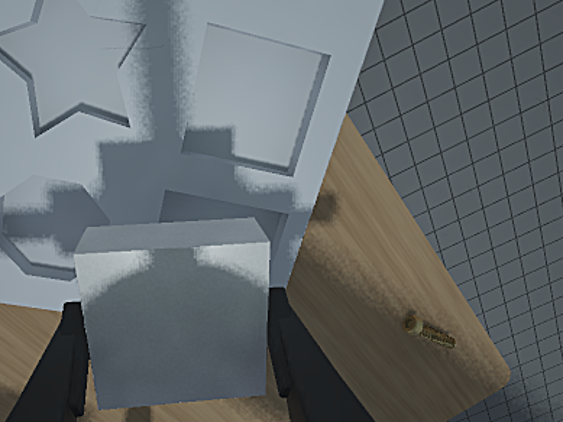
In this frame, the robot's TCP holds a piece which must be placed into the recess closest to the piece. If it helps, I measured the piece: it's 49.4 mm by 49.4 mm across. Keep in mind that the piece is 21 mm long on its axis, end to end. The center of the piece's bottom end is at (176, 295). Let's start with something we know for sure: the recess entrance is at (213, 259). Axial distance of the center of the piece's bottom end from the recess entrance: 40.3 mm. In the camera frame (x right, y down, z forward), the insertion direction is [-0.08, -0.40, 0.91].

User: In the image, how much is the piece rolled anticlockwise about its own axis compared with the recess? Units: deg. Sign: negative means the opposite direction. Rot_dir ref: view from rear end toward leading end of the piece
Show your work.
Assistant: Across its leading end, its midline runs from (97, 301) to (253, 290)
Matched to the recess, that would run from (97, 283) to (250, 307)
So it's rolled about 14° anticlockwise
So: 14
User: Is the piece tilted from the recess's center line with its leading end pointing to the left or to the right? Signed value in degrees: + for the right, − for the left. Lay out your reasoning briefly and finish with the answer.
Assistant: Leading end at (176, 295)
20 mm back along its center line: (178, 330)
If it were straight, that would be at (177, 332)
The difference has a component of 1.2 px to the right
At about 3.66 px/mm, that's 1.2 / 3.66 = 0.3 mm
Its rear end leans asin(0.3 / 20) = 1° that way, so its leading end points to the left
So: -1
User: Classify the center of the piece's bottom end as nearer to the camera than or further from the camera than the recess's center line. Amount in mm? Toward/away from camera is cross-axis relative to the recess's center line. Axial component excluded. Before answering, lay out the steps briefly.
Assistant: Leading end at (176, 295), recess at (213, 259)
Gap along the axis ≈ 40.3 mm
Pushed straight in, it lands at (174, 245)
Its miss has a component of 19.2 px nearer to the camera
Scale that way ≈ 2.21 px/mm
Offset = 19.2 / 2.21 = 8.7 mm
So: 8.7 mm nearer
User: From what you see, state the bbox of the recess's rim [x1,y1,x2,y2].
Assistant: [143, 189, 289, 318]
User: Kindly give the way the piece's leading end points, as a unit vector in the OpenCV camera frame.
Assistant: [-0.09, -0.37, 0.93]
